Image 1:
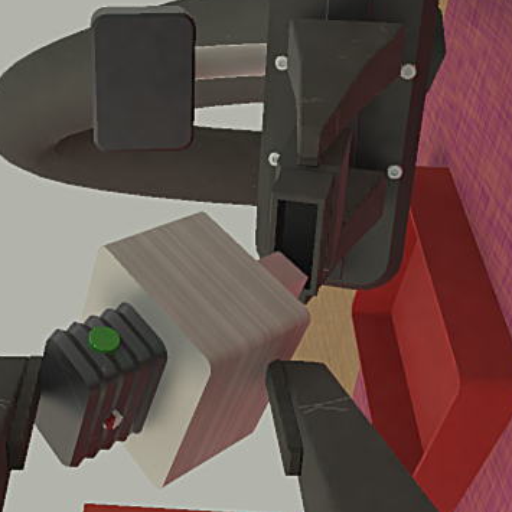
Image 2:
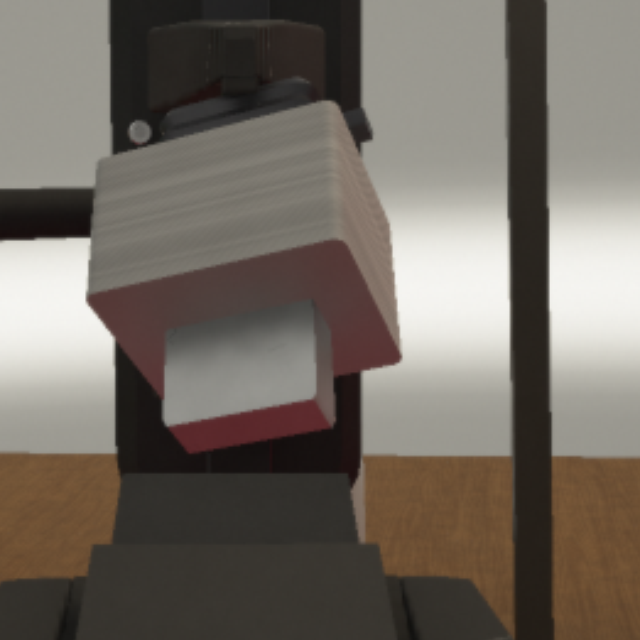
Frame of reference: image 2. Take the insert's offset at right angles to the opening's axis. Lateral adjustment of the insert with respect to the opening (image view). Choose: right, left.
Left
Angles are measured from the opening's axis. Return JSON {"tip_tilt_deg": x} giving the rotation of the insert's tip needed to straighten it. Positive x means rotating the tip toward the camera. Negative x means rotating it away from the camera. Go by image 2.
{"tip_tilt_deg": 32}
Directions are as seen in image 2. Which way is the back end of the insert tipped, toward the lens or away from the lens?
Toward the lens
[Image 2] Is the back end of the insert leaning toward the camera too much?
Yes
